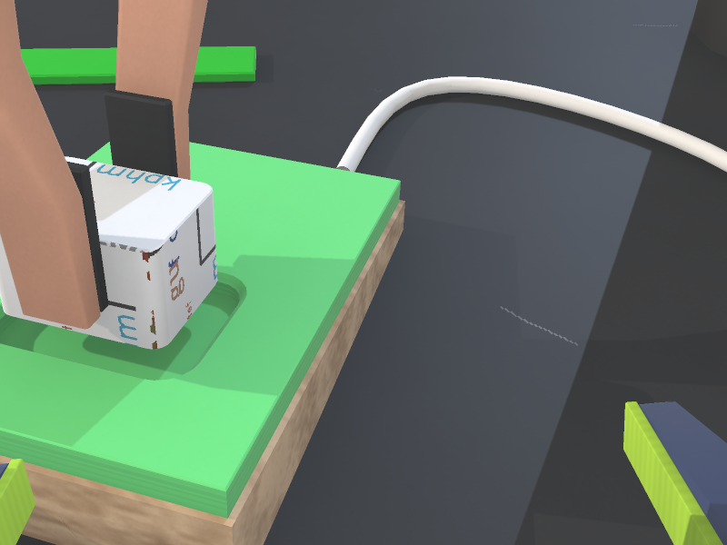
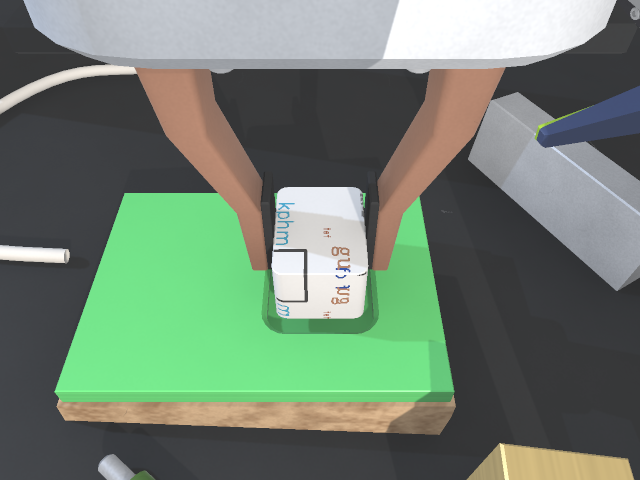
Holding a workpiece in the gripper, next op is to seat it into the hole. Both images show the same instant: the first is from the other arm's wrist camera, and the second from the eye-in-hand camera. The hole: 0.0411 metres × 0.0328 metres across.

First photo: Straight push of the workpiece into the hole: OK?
Yes. It's lined up and straight, so push it straight in.
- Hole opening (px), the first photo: (120, 306)
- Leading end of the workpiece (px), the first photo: (114, 294)
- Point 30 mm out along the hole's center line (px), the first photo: (102, 171)
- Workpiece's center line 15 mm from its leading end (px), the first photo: (105, 229)
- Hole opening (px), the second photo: (320, 275)
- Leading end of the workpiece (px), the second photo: (320, 273)
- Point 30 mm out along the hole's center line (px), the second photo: (320, 209)
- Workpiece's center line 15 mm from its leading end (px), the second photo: (319, 241)
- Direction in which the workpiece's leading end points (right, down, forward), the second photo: [0.00, 0.67, 0.75]
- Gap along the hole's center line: 0.25 cm
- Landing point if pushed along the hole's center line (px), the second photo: (320, 278)
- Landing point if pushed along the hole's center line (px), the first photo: (115, 304)

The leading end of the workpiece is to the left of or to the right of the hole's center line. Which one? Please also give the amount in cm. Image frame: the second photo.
Left, 0.01 cm

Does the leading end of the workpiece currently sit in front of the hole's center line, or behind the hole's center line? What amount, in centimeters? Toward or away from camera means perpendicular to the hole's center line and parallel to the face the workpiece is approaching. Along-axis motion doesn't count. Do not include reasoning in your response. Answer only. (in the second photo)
In front, 0.11 cm

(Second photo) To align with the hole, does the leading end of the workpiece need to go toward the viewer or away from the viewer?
Away
